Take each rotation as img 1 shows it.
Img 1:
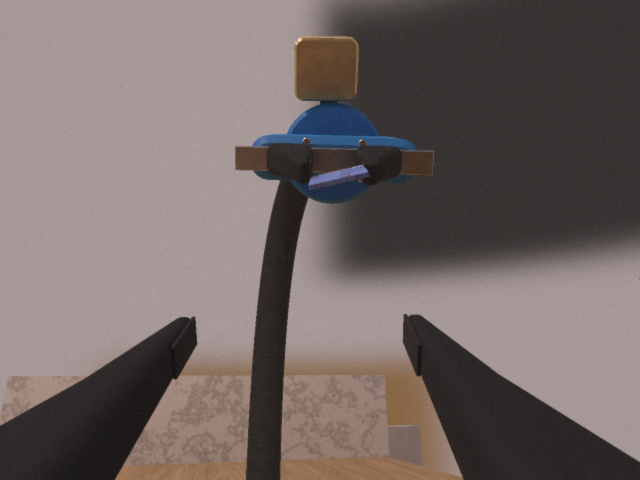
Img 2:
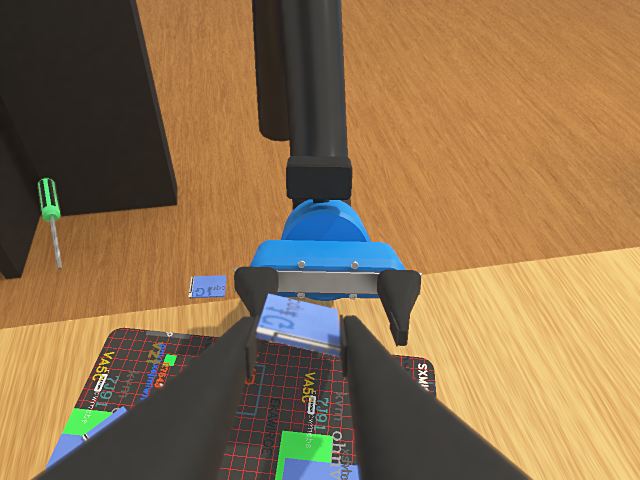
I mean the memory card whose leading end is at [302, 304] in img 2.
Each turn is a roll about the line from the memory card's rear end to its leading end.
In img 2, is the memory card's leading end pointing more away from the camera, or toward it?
Away

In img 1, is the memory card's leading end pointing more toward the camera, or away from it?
Toward

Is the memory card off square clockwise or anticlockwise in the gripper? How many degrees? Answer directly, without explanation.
14.3 degrees anticlockwise
